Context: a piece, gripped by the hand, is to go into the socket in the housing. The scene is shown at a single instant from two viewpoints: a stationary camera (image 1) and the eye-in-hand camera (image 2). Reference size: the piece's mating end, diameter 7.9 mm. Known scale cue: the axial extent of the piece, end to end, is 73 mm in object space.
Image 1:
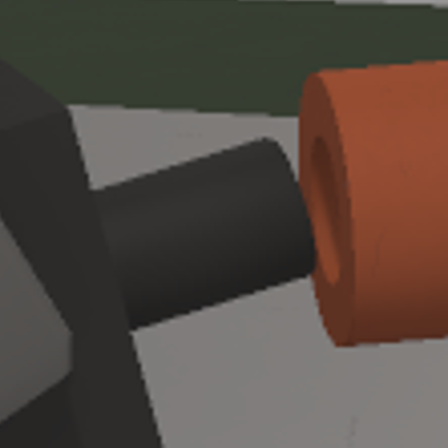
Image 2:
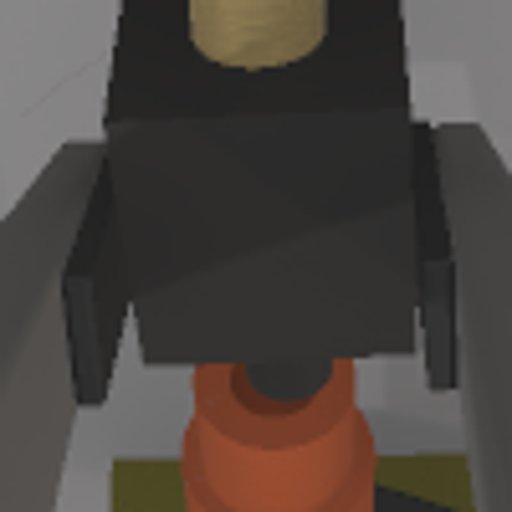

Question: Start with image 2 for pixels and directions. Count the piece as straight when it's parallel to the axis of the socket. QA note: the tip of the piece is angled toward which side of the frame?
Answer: Right

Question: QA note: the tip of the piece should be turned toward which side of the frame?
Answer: Left

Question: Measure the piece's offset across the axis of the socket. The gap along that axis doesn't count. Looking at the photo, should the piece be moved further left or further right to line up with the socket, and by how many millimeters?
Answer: Further left, 1.4 mm

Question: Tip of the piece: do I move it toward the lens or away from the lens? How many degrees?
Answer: Away from the lens, 12°
